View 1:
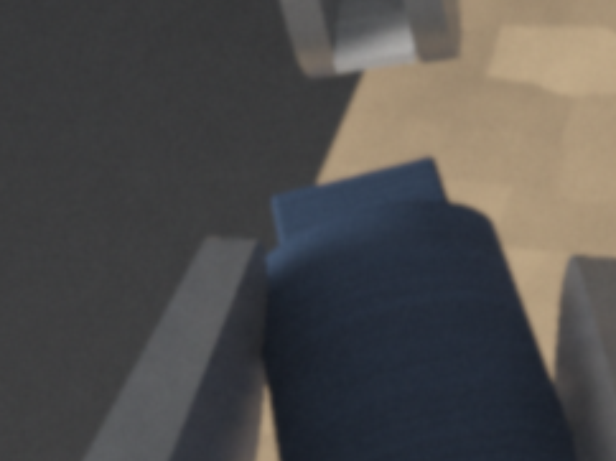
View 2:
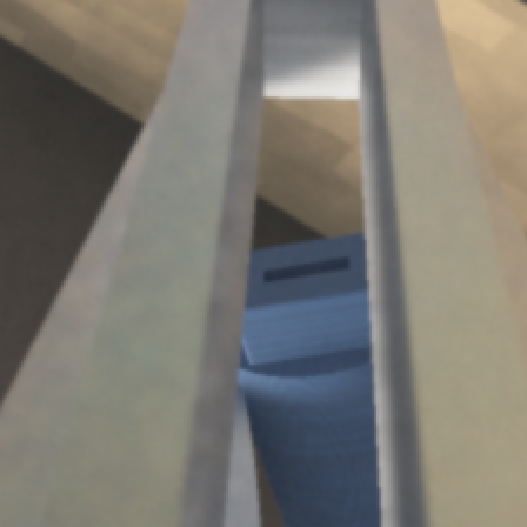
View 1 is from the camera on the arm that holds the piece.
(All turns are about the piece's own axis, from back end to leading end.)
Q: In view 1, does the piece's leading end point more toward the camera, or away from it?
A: away

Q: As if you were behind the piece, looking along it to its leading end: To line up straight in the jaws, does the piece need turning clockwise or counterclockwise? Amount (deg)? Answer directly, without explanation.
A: 11 degrees clockwise
